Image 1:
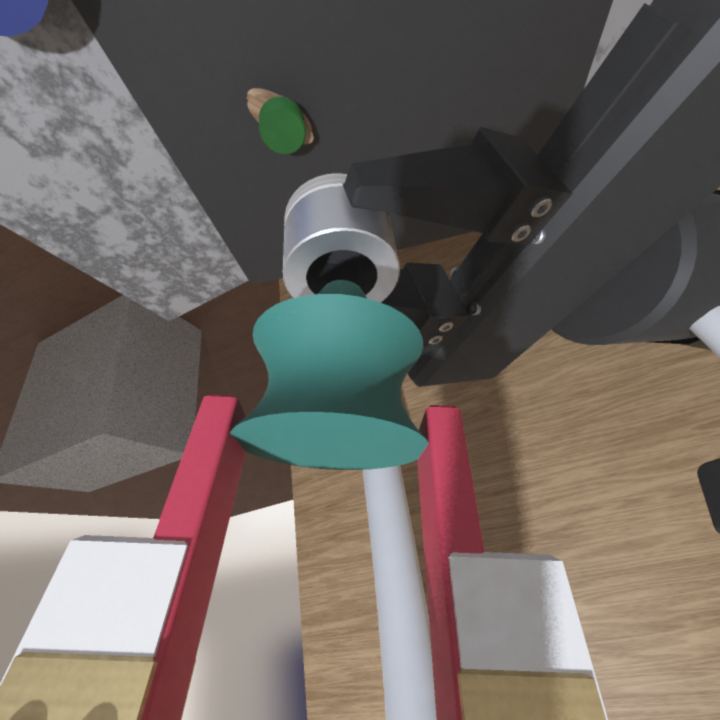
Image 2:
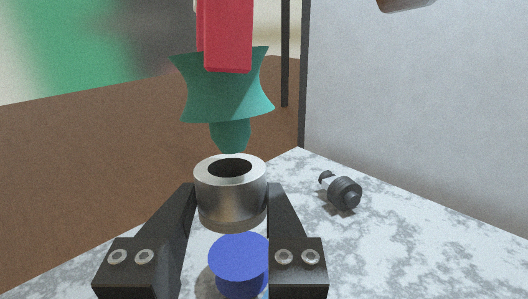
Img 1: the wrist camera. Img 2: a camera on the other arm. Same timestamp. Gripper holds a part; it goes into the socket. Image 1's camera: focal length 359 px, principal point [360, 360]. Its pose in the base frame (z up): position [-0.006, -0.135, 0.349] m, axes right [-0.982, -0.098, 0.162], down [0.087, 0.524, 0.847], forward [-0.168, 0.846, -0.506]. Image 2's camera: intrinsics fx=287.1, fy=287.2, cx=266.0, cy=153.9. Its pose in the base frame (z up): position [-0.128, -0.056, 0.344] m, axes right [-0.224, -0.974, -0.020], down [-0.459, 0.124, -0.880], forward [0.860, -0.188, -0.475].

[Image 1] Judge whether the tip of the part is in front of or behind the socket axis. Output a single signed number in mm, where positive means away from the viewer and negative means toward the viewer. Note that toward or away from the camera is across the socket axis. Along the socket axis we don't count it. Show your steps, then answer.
Image 1: tip at [342, 293], socket at [342, 278]
Image 2: tip at [233, 150], socket at [230, 167]
Let g be the gap along the axis, d the offset away from image 1's camera, and s the offset to the right in image 1
s ≈ -0.2 mm
In image 1 it looks 3.8 mm out along the axis: 0.7 g + 0.71 d = 3.8
In image 2 it looks 7.0 mm out along the axis: 0.9 g - 0.08 d - 0.43 s = 7.0
Solving: g = 7.5 mm, d = -2.0 mm
Final answer: -2.0
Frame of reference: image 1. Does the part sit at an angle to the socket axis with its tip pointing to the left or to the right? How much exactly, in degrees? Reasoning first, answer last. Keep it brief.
Tip at [342, 293]
30 mm back along its center line: [334, 402]
If it were straight, that would be at [351, 398]
The difference has a component of 17.9 px to the left
At about 4.71 px/mm, that's 17.9 / 4.71 = 3.8 mm
Its rear end leans asin(3.8 / 30) = 7° that way, so its tip points to the right
Final answer: right, 7°
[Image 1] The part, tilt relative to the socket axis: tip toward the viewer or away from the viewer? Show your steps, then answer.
If it were straight, the part would be seen about 47° from end-on
It's seen about 50° from end-on
Its rear end leans 50 - 47 = 3° away from the viewer, so its tip points toward the viewer
Final answer: toward
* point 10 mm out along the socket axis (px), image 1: [344, 306]
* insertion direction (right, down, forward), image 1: [-0.09, -0.84, 0.54]
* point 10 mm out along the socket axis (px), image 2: [228, 145]
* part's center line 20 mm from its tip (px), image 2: [226, 103]
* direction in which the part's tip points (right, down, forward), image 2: [0.10, 0.95, 0.31]
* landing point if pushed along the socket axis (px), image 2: [234, 166]
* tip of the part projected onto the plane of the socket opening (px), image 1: [340, 273]
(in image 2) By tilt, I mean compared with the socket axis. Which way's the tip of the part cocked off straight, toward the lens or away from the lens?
Toward
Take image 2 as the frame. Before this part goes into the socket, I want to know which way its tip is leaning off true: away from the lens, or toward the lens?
Toward the lens
